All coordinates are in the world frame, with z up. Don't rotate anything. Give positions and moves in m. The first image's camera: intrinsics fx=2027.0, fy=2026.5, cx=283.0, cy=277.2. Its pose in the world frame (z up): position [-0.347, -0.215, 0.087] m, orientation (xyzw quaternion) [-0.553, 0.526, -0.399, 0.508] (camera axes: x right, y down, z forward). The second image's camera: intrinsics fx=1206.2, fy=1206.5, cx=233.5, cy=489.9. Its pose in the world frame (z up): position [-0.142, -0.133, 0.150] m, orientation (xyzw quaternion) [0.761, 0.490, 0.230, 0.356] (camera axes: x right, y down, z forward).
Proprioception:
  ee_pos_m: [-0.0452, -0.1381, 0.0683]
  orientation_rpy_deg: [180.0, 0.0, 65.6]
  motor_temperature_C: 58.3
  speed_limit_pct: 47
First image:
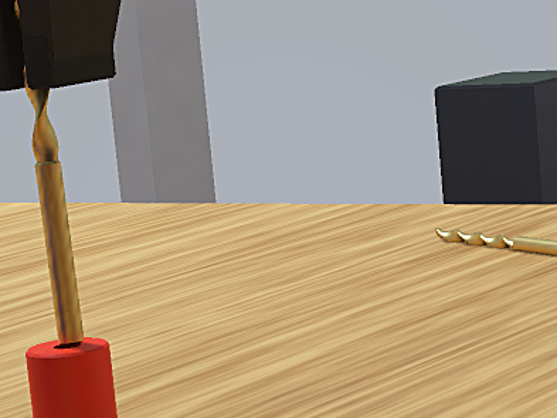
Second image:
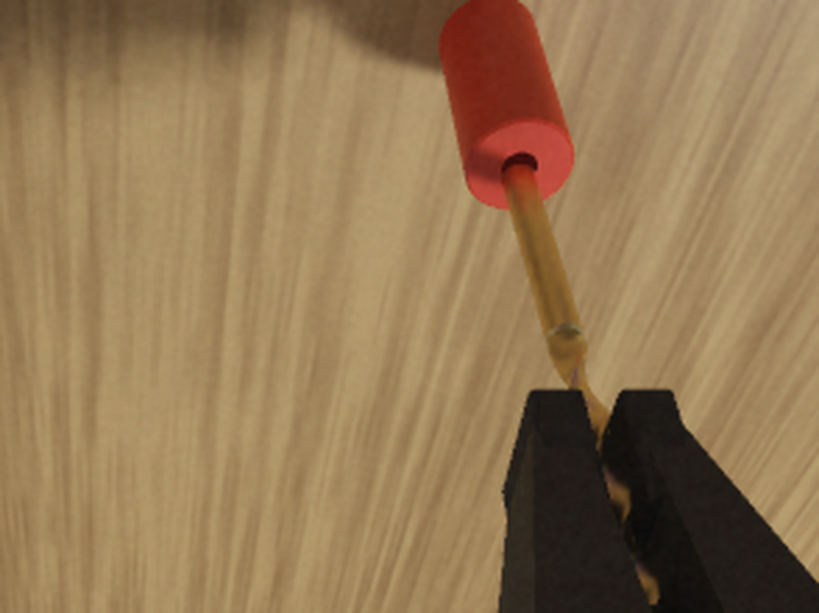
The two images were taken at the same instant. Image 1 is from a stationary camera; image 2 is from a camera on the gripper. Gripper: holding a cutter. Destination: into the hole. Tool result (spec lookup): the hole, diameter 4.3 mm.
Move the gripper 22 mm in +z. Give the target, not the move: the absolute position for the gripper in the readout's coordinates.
[-0.0452, -0.1381, 0.0903]
